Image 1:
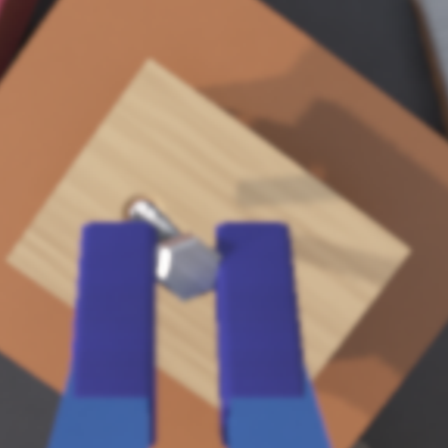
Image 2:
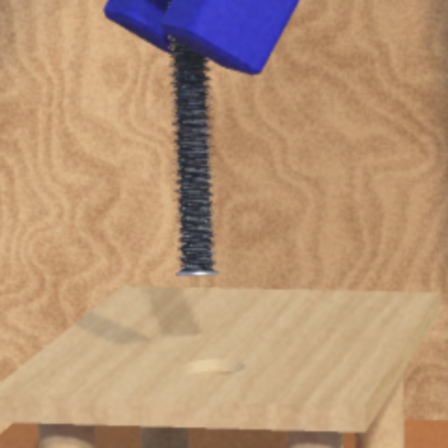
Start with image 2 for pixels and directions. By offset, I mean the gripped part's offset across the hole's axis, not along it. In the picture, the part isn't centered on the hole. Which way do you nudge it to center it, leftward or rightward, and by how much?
Rightward, 1.0 mm

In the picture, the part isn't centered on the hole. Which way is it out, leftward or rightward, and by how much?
Leftward, 1.0 mm

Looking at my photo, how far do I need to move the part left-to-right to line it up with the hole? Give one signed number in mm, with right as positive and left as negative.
+1.0 mm

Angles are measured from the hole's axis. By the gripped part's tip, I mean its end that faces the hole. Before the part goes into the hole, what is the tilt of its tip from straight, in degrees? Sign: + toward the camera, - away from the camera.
+12°

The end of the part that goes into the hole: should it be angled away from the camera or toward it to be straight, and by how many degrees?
Away from the camera, 12°

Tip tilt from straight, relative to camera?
12° toward the camera.
